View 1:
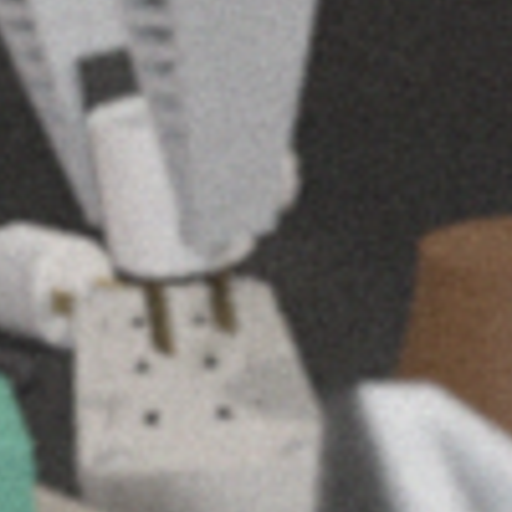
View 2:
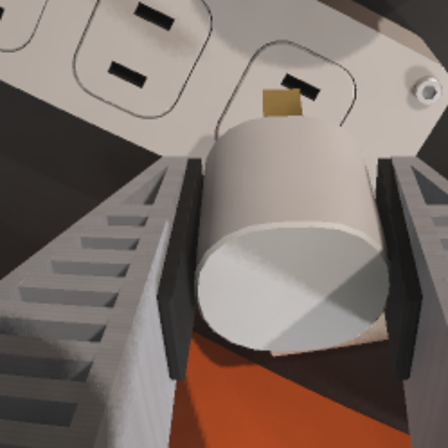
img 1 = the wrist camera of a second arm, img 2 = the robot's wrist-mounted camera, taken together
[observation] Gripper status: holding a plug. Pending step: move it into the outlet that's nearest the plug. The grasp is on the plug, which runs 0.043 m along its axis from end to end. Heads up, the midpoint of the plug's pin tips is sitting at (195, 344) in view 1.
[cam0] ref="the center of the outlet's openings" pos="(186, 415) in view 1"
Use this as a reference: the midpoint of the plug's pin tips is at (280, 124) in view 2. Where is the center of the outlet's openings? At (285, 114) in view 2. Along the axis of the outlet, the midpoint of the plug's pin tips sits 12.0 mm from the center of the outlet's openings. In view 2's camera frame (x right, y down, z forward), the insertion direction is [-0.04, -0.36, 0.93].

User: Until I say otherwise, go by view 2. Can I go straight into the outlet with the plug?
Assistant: Not yet. Tilt the plug's rear end 7 degrees toward the camera, pivoting on its tip. Twist it 28 degrees clockwise, as seen from its rear end. Move the plug 1.0 mm right and 3.3 mm away from the camera. Then push it straight in.
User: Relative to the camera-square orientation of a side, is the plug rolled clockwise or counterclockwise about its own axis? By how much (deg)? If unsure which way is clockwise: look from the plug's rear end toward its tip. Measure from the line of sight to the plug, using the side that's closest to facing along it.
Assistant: Clockwise, 4 degrees
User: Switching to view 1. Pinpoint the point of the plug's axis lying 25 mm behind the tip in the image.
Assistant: (173, 207)
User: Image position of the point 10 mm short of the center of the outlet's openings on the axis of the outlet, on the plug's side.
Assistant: (183, 360)
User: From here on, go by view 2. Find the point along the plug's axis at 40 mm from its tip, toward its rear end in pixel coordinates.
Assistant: (292, 280)
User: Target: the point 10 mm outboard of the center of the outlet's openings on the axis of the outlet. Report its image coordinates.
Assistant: (287, 136)
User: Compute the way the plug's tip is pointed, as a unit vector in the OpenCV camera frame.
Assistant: [-0.05, -0.46, 0.89]
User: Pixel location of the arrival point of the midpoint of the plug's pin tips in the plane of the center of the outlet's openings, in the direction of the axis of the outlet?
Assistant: (278, 99)
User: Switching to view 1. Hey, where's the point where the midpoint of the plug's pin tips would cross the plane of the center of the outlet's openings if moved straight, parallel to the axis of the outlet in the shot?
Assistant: (199, 409)
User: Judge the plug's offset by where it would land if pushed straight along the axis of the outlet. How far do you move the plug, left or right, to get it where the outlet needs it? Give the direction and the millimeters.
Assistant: 2.2 mm left
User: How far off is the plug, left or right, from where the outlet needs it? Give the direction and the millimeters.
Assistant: 2.2 mm right
